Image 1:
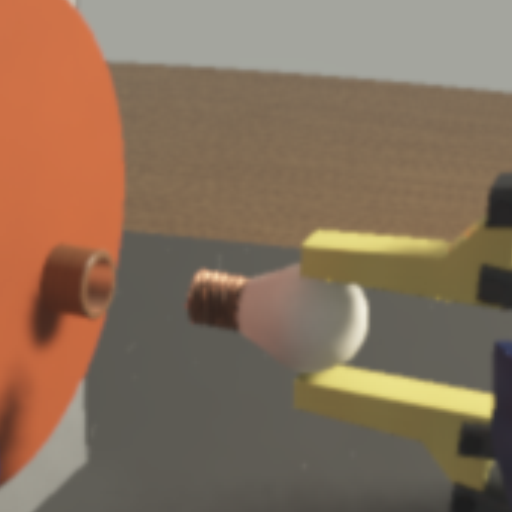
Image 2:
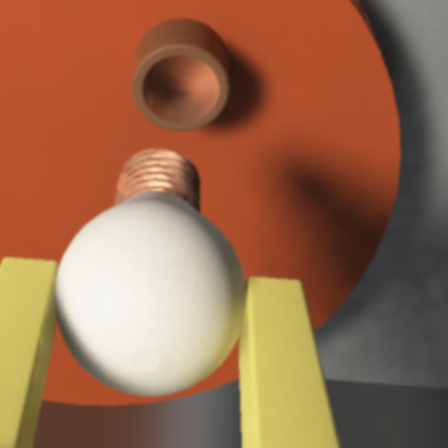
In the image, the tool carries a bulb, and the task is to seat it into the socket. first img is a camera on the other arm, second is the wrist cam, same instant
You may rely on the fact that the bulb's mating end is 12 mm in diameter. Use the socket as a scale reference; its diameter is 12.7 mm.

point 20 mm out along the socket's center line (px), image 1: (179, 299)
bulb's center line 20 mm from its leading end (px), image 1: (284, 312)
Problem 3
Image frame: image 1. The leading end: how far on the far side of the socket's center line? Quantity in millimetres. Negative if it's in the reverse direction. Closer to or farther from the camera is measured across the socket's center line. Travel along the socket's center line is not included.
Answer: -2.9
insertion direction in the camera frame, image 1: [-0.94, -0.17, 0.31]
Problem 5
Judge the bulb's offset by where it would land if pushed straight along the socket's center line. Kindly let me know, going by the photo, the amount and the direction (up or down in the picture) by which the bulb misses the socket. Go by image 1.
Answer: Up, 1.2 mm
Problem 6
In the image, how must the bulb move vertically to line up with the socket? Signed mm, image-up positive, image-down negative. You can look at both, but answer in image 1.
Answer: -1.2 mm
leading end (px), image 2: (159, 181)
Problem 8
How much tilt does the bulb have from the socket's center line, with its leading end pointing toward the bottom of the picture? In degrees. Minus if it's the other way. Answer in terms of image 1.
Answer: 0
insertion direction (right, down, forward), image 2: [0.03, -0.41, 0.91]
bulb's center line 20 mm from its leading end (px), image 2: (153, 265)
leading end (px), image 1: (197, 297)
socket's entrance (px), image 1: (99, 285)
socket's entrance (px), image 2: (180, 89)
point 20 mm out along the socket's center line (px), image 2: (177, 151)
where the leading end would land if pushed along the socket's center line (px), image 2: (166, 100)
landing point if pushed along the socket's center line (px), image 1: (95, 279)
